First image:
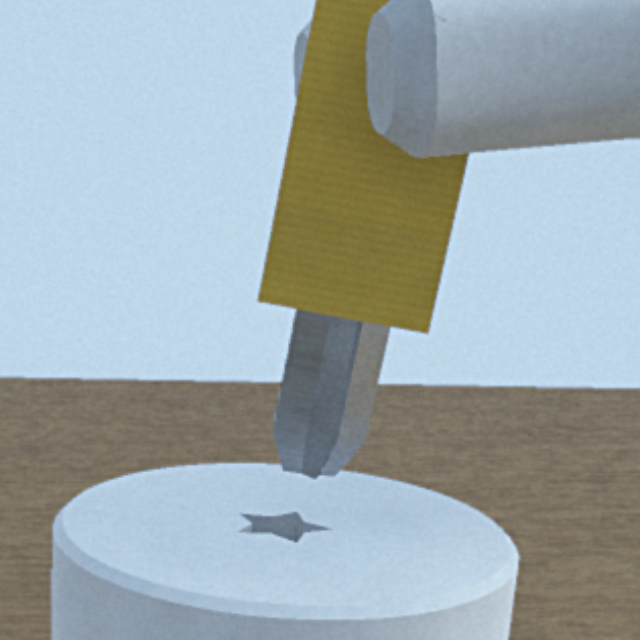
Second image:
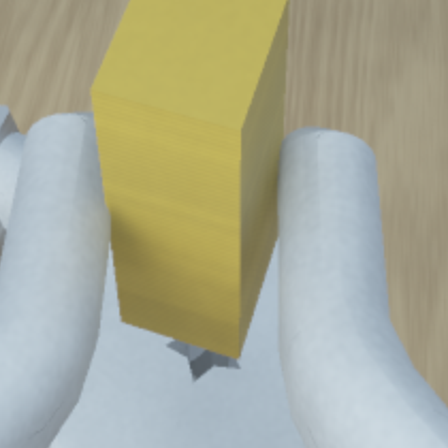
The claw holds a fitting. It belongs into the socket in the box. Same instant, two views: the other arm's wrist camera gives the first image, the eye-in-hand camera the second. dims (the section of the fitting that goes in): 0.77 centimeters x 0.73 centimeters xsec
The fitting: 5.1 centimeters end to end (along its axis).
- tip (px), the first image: (306, 470)
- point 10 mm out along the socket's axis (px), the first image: (289, 403)
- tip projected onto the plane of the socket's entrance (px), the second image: (202, 360)
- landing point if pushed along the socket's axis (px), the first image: (302, 526)
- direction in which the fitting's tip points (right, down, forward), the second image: [0.05, 0.64, 0.76]
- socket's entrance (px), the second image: (206, 345)
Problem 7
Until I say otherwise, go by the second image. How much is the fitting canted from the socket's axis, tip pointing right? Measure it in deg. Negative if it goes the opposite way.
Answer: 1
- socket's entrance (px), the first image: (280, 525)
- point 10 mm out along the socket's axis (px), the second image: (207, 291)
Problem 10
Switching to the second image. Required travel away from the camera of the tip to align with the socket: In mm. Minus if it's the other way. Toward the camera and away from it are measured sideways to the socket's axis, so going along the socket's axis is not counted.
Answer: 2
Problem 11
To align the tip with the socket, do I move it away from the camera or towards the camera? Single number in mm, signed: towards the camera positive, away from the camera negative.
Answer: -2
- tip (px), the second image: (203, 336)
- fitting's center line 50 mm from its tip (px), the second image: (192, 43)
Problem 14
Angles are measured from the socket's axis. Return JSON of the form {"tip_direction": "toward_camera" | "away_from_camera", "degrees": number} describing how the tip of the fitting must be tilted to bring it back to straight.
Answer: {"tip_direction": "toward_camera", "degrees": 7}
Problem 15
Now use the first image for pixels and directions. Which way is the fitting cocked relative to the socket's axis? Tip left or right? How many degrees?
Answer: left, 7°
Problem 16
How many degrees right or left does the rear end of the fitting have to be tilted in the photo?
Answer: 7° left.
